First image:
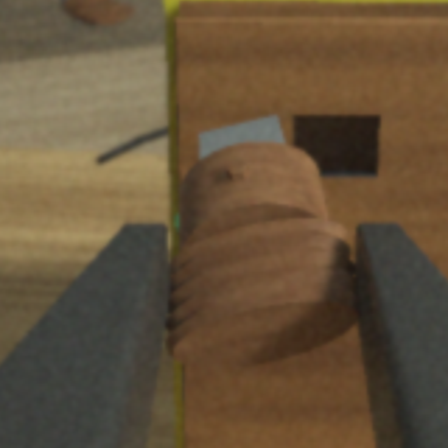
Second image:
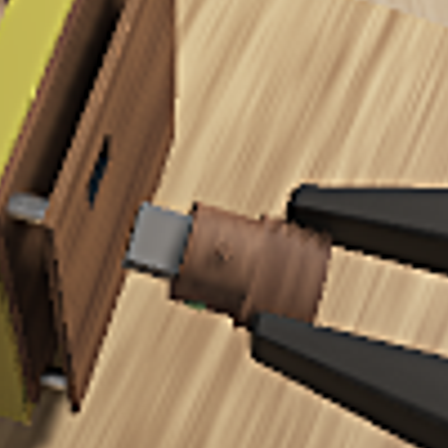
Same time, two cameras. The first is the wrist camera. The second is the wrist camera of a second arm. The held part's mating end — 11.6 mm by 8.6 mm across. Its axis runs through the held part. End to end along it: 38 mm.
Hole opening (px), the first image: (336, 146)
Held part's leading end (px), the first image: (245, 146)
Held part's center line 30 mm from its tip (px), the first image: (260, 288)
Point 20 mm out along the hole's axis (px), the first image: (345, 200)
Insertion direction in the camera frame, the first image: [0.01, -0.28, 0.96]
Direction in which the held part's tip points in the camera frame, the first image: [-0.07, -0.49, 0.87]
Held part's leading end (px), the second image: (131, 234)
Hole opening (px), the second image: (98, 171)
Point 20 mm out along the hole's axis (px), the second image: (195, 196)
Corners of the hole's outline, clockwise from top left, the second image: (108, 131), (109, 158), (89, 211), (87, 185)
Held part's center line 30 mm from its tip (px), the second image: (280, 279)
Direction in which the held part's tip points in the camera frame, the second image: [-0.95, -0.29, -0.08]
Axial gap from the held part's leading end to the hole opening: 11.2 mm
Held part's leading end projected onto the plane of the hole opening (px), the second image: (75, 220)
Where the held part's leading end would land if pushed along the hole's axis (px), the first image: (246, 119)

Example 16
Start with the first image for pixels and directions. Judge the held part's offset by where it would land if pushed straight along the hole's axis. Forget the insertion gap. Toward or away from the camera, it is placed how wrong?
Too much toward the camera

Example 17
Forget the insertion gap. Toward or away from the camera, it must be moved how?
Away from the camera

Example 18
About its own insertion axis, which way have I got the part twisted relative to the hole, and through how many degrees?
Counterclockwise, through 14 degrees.

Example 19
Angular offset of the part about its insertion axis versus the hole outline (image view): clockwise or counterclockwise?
counterclockwise

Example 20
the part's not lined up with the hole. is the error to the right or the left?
to the left

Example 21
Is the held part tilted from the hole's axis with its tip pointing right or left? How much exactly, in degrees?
Left, 3°

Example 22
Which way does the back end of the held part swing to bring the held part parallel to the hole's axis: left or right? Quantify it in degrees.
Left, 3°

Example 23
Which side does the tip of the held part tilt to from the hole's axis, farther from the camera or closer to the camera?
Closer

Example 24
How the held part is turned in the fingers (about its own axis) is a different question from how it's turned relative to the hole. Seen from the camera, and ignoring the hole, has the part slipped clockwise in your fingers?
No
